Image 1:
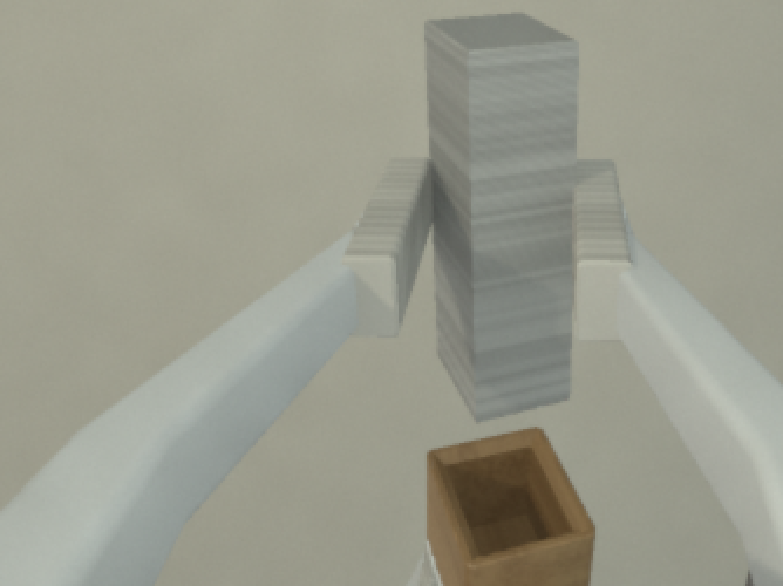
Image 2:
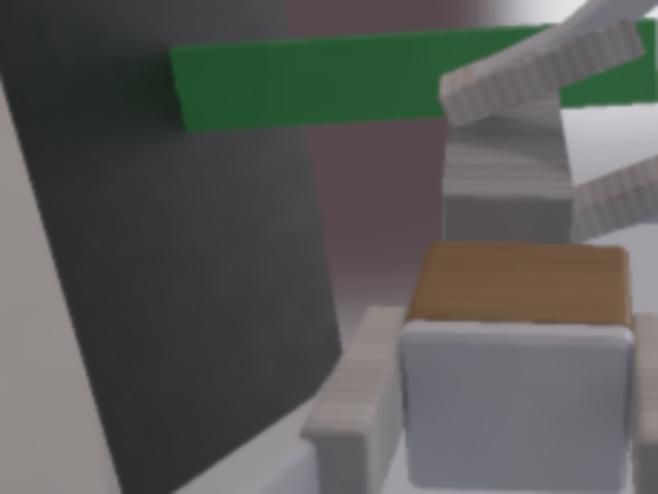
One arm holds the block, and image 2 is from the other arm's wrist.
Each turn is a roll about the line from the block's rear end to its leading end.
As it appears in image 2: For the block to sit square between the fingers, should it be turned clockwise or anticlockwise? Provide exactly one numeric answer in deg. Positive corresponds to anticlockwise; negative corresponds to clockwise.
+24
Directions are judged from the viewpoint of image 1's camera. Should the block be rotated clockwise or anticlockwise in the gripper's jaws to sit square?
Clockwise
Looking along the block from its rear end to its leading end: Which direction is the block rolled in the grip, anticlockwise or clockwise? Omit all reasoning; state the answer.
Anticlockwise
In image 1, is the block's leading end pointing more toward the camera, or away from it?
Away
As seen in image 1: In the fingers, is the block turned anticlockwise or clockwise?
Anticlockwise
